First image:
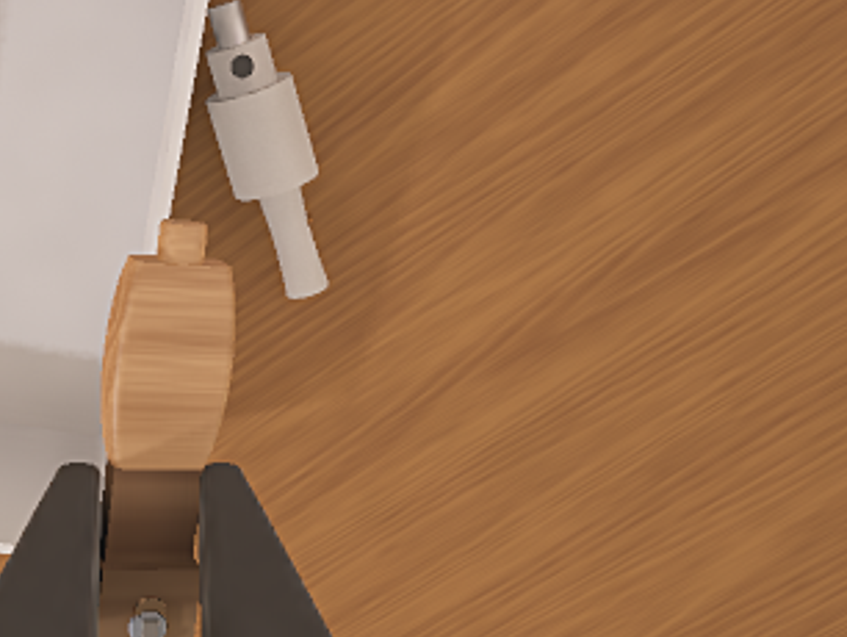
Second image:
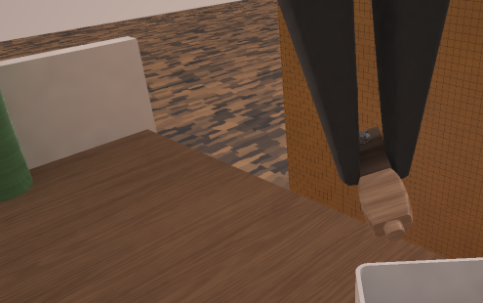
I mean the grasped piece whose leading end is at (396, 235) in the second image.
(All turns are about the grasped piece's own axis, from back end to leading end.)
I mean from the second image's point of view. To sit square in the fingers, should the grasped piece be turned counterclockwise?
no
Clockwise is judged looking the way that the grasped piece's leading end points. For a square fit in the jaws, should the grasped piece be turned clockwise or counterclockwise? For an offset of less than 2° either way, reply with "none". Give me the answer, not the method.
counterclockwise
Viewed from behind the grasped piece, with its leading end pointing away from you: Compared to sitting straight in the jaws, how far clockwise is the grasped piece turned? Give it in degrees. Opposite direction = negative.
16
